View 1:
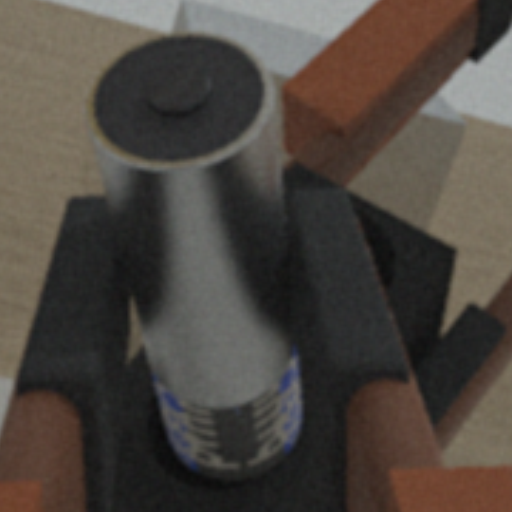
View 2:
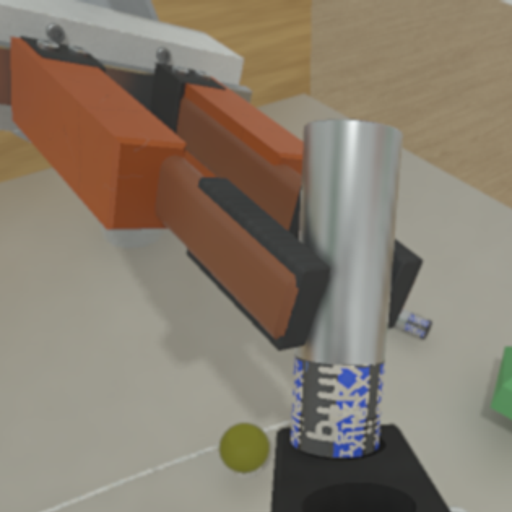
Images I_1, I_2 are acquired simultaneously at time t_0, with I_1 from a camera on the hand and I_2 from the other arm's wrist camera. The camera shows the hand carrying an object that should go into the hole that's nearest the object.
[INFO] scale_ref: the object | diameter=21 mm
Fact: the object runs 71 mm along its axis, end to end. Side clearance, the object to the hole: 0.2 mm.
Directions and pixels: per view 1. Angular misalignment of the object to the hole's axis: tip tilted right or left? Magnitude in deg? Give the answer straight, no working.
right, 2 degrees
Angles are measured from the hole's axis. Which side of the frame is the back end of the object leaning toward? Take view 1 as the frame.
Left
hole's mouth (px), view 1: [215, 417]
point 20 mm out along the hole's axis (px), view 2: [342, 364]
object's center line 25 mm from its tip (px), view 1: [217, 320]
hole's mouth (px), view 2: [342, 444]
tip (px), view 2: [334, 442]
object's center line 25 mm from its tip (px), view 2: [340, 340]
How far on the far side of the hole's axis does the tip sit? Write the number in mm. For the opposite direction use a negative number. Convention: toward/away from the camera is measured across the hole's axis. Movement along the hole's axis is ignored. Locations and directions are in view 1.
0.2
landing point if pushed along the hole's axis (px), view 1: [233, 414]
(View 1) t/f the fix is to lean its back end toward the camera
true
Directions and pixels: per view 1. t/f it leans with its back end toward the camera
false
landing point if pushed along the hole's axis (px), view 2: [334, 447]
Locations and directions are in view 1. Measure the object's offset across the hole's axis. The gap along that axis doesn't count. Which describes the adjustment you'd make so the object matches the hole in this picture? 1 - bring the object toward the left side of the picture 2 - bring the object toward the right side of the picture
1
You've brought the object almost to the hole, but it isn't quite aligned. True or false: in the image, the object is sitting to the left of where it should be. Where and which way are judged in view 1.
False
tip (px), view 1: [233, 411]
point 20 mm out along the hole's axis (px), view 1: [207, 353]
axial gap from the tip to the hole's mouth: 1.1 mm
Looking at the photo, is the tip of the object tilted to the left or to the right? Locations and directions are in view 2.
To the left.
